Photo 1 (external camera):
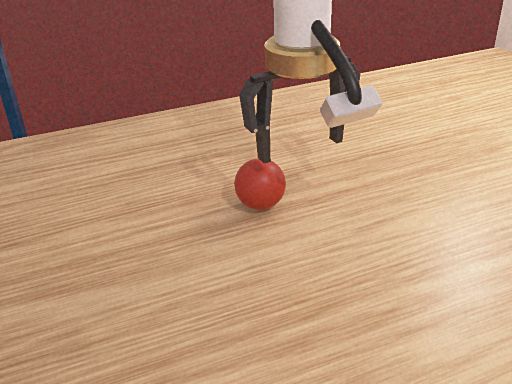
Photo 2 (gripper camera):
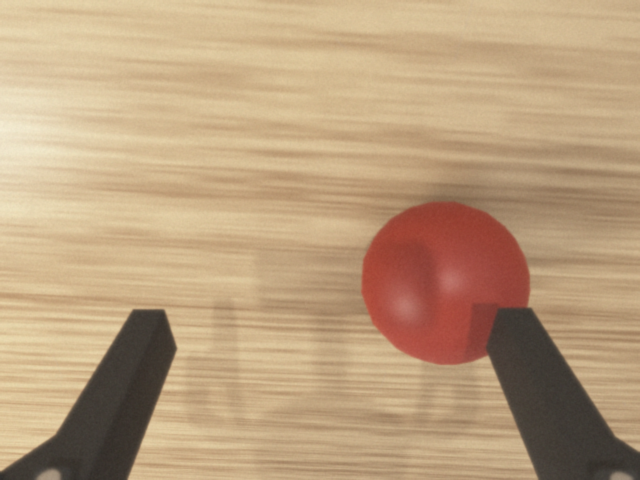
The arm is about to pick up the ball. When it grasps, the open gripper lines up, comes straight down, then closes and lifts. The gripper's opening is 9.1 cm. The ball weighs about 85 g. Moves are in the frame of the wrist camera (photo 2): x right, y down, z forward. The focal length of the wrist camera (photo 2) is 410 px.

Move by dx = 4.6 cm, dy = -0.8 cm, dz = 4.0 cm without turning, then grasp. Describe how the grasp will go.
It's held firmly, and lifts cleanly.
